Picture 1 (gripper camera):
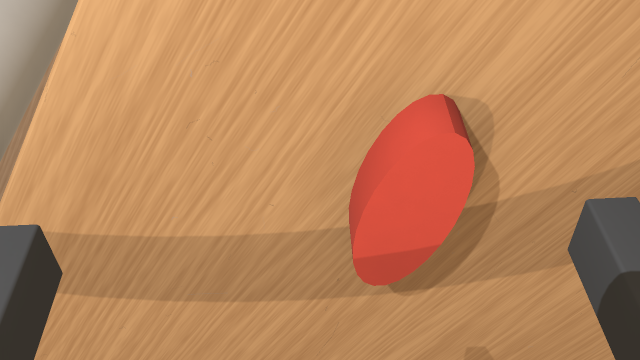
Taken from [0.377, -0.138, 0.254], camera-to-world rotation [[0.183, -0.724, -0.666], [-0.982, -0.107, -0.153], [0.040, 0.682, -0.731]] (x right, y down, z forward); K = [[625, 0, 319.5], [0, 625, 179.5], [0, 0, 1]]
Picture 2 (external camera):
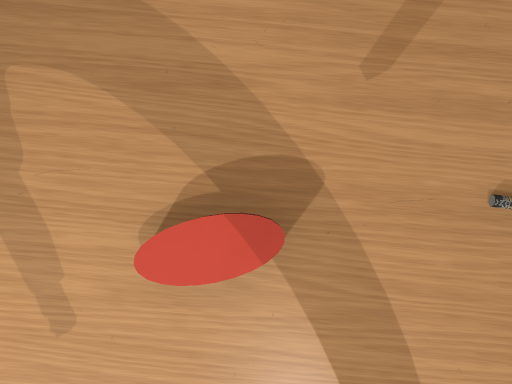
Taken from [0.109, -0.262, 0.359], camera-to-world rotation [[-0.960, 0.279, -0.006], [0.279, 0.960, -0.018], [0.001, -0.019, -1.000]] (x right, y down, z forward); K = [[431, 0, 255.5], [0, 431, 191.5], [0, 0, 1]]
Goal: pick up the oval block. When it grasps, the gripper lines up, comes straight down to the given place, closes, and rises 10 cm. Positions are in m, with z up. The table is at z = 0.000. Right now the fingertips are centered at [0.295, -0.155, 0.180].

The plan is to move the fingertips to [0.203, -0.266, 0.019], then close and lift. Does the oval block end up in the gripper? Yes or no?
No
